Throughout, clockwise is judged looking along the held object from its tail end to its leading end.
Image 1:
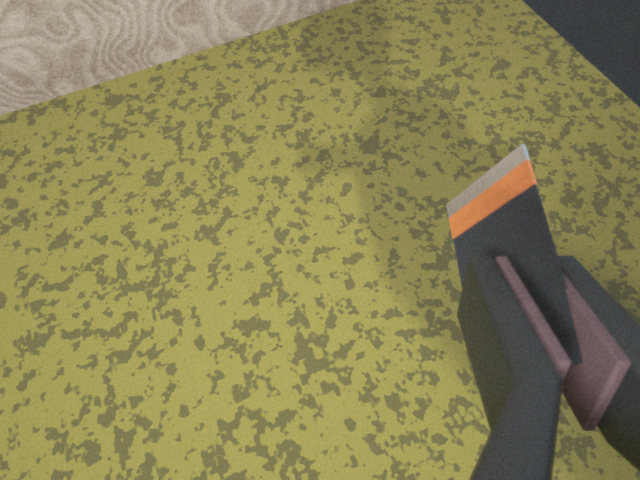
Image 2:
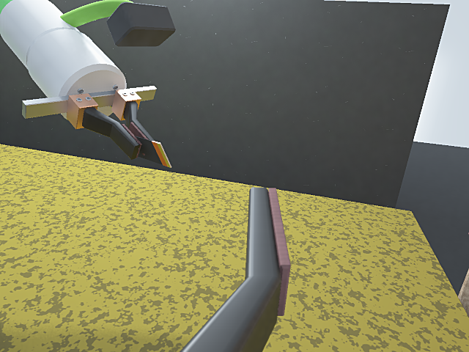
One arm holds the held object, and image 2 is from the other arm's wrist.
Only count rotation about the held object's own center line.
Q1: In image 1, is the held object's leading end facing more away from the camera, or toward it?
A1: away

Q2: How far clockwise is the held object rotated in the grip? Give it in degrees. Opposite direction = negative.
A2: 23.0
